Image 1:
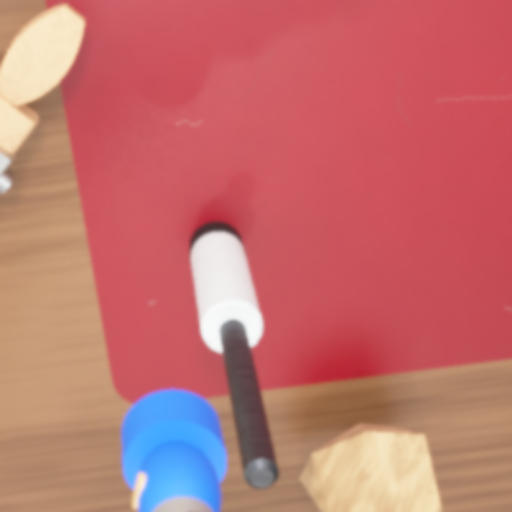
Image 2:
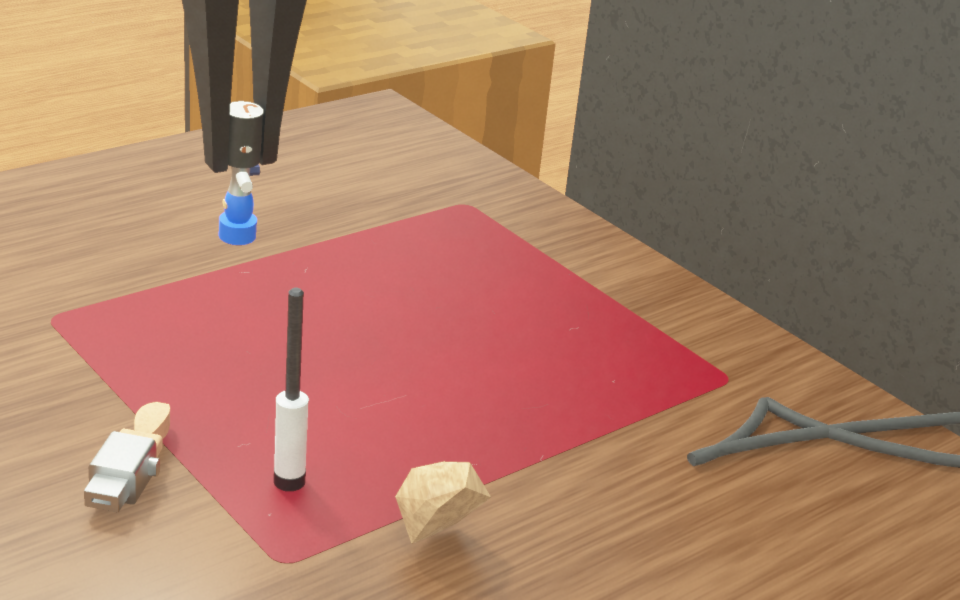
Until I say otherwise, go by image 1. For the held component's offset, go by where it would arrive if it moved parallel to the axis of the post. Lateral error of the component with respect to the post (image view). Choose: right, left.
Left

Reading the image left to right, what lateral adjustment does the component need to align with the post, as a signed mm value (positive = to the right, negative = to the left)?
+13.9 mm

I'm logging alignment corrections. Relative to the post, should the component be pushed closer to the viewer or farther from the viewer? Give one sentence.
It should be pushed farther from the viewer.

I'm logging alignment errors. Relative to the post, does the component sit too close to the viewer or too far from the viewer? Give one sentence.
It sits too close to the viewer.
